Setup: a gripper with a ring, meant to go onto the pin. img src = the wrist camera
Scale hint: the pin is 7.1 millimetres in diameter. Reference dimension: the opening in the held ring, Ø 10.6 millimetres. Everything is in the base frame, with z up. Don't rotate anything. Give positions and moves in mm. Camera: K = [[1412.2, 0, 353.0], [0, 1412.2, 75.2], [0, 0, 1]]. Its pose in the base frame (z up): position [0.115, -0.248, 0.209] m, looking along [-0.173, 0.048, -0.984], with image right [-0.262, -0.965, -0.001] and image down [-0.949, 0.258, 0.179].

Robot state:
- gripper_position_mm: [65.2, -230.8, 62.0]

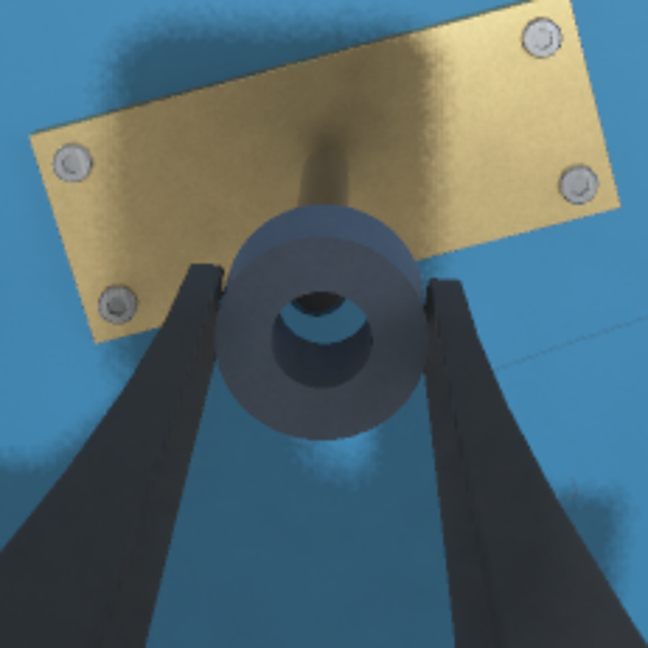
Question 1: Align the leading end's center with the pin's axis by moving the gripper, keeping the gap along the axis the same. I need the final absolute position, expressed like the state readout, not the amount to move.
[66.5, -230.2, 62.0]
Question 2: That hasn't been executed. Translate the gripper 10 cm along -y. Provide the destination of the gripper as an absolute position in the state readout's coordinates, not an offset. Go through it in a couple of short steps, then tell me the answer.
Now at [65.2, -230.8, 62.0]
Move by [0.0, -100.0, 0.0]
x: 65.2 + 0.0 = 65.2
y: -230.8 - 100.0 = -330.8
z: 62.0 + 0.0 = 62.0
Answer: [65.2, -330.8, 62.0]
